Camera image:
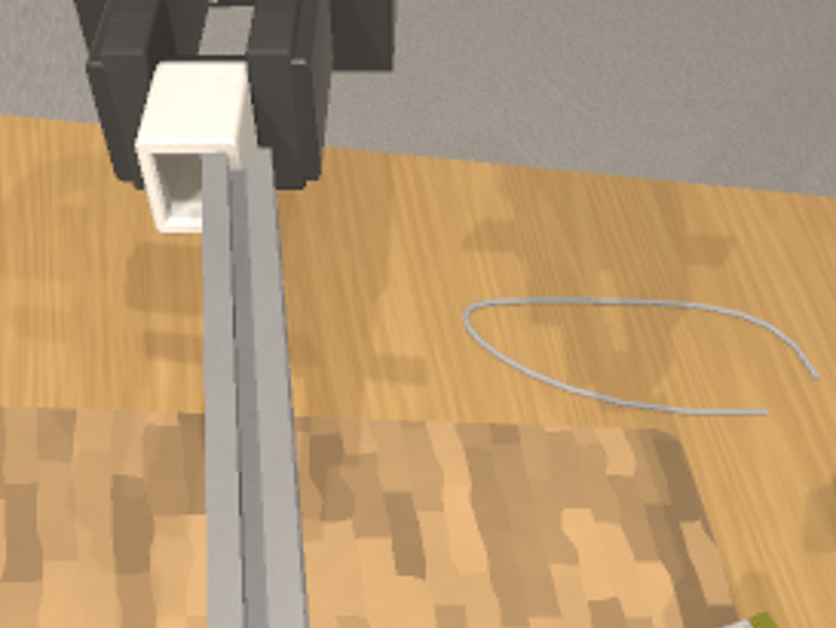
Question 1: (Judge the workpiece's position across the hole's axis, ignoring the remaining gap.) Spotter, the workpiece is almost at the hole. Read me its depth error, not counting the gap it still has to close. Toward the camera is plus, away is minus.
+4.3 mm
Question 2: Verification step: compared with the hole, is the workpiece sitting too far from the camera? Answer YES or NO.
NO
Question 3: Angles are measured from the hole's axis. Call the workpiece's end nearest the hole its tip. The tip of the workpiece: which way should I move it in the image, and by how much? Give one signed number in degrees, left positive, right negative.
-7°
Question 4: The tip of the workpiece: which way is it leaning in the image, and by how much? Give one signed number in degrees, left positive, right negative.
7°
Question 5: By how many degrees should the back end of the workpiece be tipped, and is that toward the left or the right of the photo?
7°, toward the left.
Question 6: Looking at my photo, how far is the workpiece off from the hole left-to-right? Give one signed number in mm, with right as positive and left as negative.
+6.4 mm
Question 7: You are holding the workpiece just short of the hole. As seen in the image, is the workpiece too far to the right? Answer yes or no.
Yes
